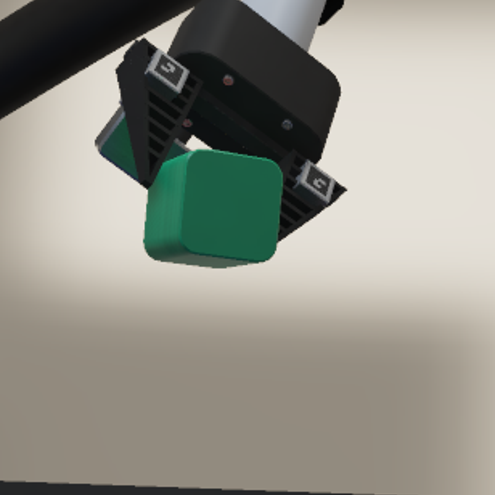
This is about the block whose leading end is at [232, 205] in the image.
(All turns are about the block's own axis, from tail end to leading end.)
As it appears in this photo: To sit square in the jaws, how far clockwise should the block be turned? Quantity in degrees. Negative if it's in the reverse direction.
26
